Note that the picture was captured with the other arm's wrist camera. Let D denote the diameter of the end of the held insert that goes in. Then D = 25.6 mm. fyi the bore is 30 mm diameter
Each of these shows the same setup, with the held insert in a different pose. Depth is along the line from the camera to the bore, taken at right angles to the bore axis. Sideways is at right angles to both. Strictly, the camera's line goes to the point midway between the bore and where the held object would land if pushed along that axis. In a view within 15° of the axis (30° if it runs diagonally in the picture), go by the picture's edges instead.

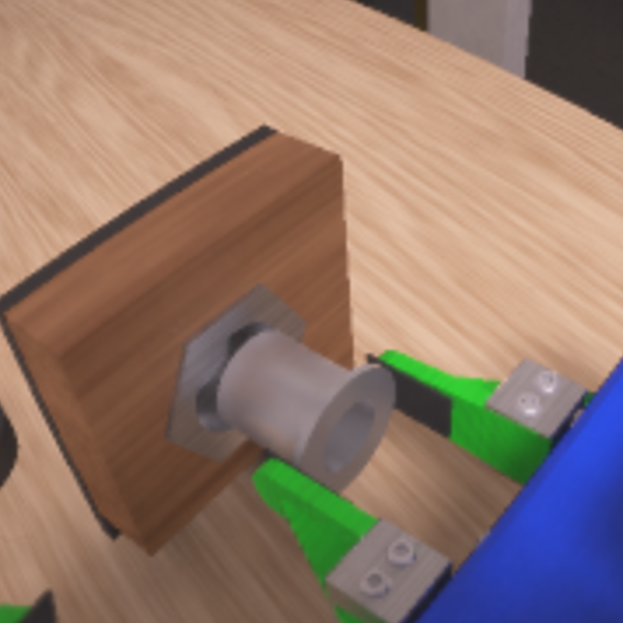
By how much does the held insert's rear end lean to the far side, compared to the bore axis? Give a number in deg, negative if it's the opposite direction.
0

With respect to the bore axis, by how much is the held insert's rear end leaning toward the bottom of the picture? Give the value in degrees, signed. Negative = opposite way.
0
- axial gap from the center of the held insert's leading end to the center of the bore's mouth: 4 mm

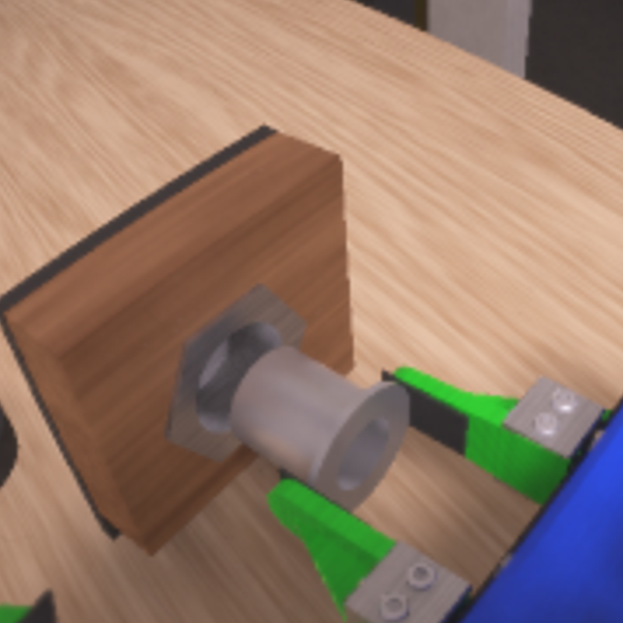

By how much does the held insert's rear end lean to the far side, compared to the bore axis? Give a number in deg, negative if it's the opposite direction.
0

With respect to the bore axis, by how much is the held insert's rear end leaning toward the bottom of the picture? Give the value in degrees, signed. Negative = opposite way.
0
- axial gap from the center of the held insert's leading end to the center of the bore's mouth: 9 mm

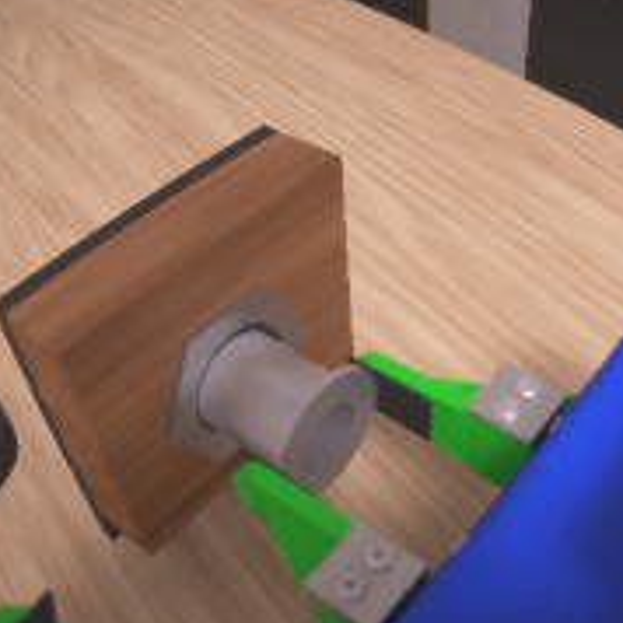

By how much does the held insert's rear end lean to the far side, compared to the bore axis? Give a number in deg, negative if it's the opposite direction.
1

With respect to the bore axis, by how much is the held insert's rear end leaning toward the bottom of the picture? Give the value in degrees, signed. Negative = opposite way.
1
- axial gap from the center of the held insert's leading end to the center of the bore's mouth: 0 mm

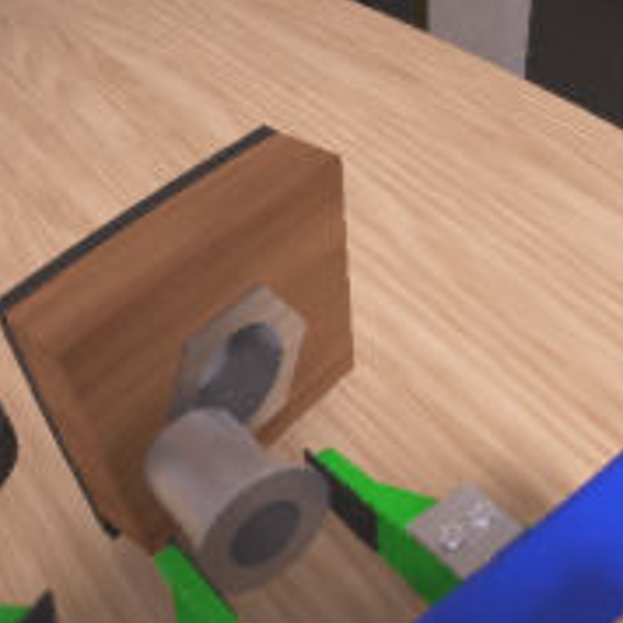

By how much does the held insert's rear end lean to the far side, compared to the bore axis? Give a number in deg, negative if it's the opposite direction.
-7

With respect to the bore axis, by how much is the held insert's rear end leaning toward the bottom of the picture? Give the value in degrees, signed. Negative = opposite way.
9
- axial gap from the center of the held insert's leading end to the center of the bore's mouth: 6 mm

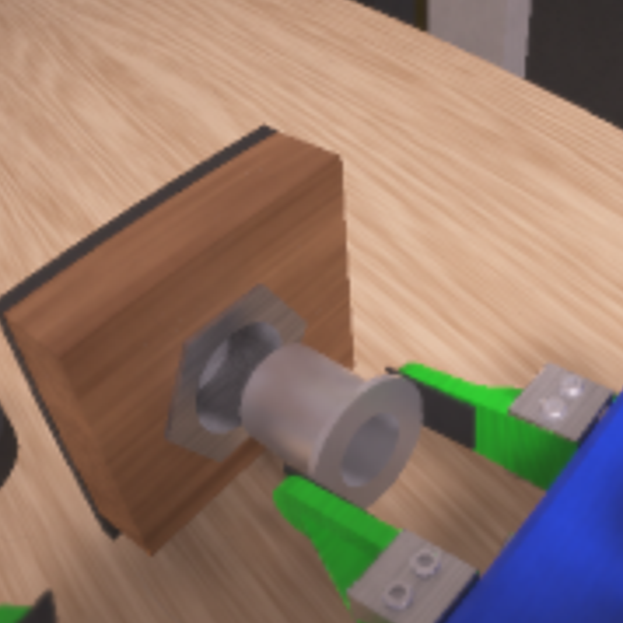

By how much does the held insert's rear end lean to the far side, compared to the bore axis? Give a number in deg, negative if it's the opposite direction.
-8
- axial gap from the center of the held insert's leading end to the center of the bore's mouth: 11 mm

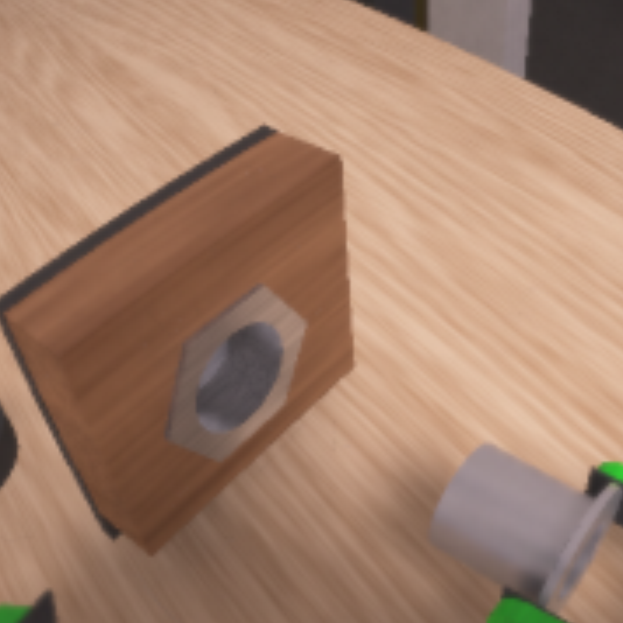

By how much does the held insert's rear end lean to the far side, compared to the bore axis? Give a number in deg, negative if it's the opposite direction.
0

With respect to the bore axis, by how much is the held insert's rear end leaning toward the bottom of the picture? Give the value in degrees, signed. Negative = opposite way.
-1
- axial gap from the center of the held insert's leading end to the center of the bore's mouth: 62 mm
